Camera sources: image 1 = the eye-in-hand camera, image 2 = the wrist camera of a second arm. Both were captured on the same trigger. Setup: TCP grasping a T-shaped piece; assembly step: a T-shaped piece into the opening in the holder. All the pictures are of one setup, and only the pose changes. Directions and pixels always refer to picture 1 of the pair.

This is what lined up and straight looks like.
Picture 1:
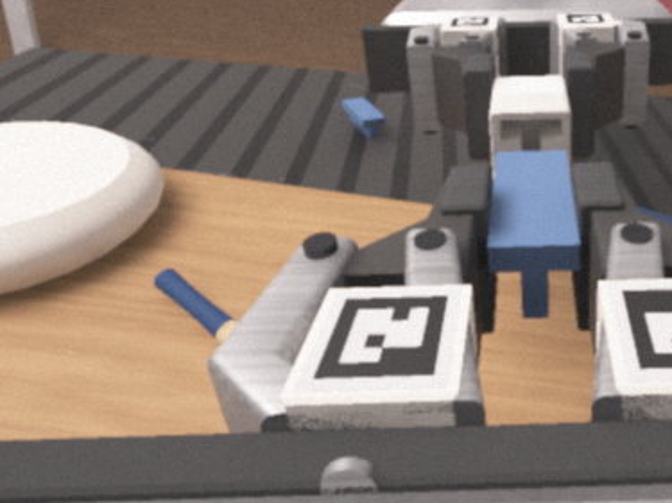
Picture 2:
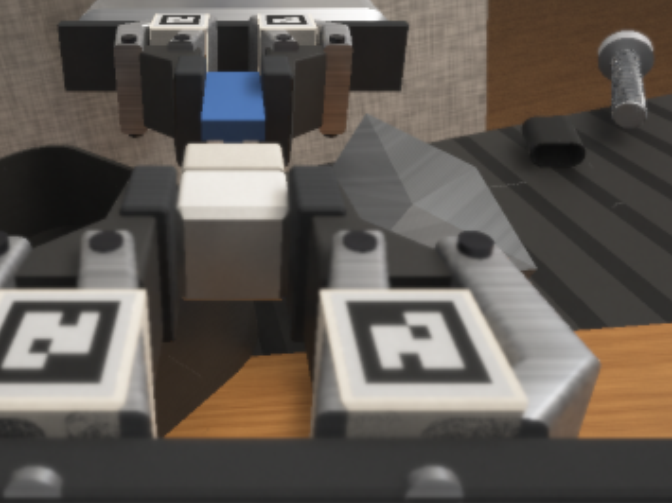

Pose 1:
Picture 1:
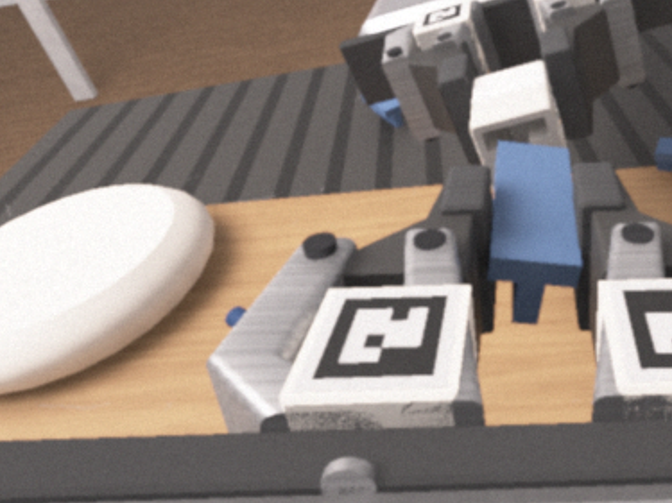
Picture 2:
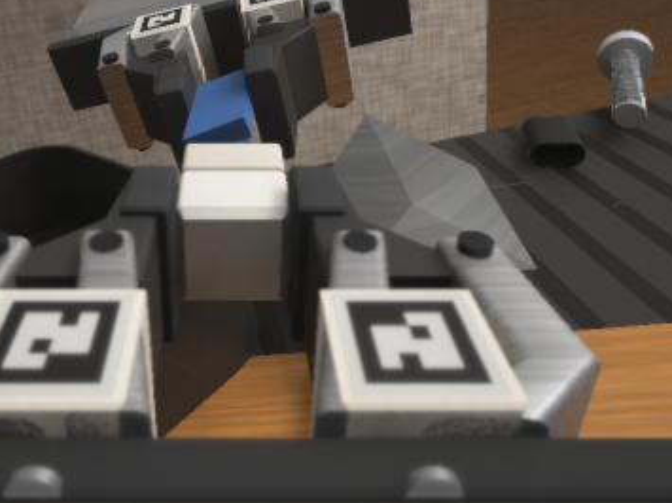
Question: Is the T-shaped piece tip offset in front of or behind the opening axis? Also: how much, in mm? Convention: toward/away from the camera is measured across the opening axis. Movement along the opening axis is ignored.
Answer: in front, 1.5 mm
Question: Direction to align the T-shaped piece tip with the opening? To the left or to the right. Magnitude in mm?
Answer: left, 1.3 mm

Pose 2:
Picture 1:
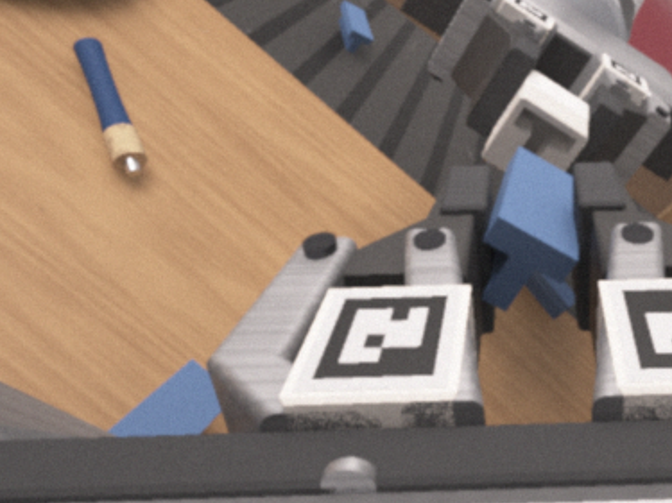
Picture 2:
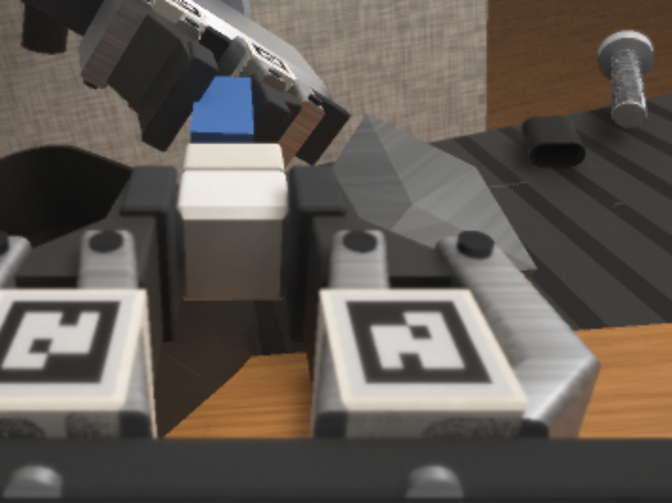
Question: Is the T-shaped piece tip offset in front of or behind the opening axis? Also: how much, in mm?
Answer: behind, 3.2 mm
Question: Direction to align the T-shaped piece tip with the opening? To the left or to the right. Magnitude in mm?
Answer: left, 1.8 mm

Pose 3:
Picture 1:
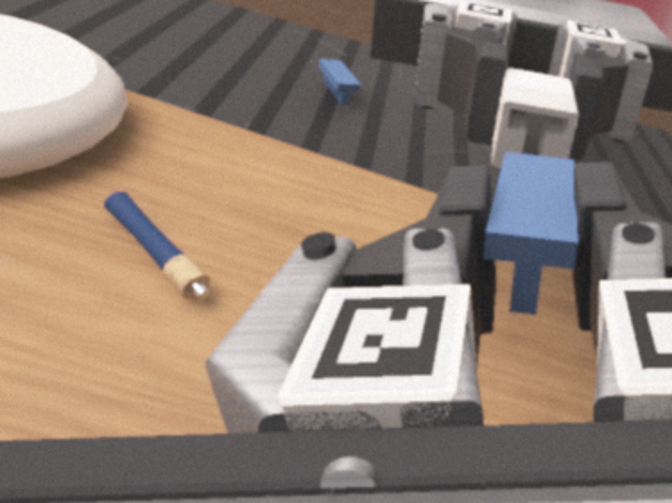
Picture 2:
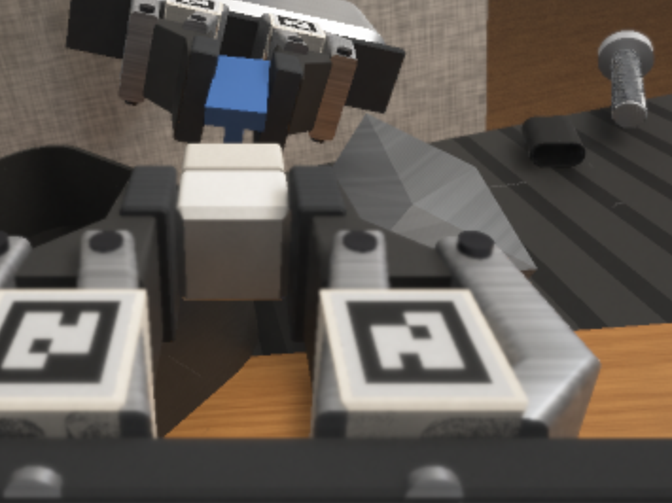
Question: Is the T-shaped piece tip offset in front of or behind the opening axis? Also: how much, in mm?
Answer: 0.0 mm
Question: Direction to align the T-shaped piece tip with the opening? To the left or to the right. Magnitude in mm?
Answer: 0.0 mm

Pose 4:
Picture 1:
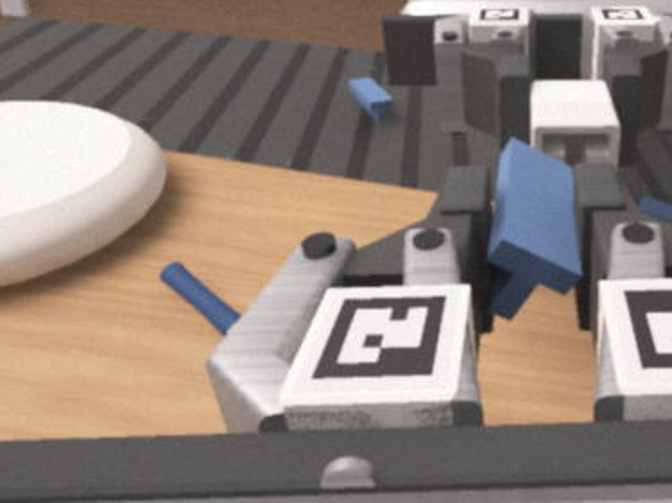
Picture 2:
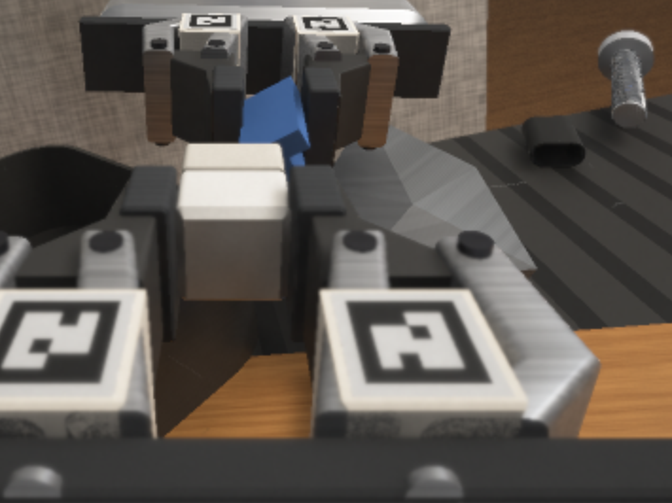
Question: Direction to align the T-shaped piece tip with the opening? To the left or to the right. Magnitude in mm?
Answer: right, 10.9 mm
